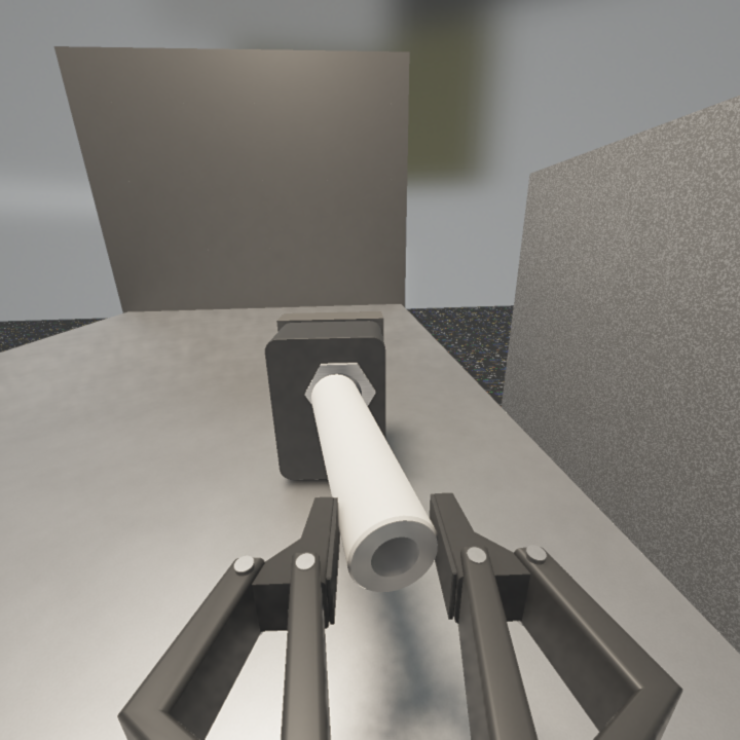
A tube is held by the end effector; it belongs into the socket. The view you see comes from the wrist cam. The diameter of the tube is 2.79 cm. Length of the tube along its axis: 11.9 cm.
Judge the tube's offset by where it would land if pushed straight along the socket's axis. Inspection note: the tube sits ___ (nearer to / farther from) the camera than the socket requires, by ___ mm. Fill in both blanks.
Nearer to, 6 mm
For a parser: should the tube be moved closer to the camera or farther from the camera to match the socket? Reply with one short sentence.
It should be moved farther from the camera.
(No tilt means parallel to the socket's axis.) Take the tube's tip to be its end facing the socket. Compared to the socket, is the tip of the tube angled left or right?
Left.
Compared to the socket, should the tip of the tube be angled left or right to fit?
Right.
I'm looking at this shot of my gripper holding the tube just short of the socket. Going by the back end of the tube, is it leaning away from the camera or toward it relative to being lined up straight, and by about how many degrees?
Toward the camera, 3°
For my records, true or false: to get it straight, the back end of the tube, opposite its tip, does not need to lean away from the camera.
False
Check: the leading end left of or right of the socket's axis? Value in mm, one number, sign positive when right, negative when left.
-3
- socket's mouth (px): (340, 393)
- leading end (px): (334, 396)
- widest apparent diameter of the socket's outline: 43 px
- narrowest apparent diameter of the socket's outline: 39 px
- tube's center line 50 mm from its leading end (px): (350, 438)
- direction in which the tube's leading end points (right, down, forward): [-0.24, -0.32, 0.92]
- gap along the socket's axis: 18 mm
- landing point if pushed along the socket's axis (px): (336, 385)
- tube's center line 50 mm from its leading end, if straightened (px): (327, 441)
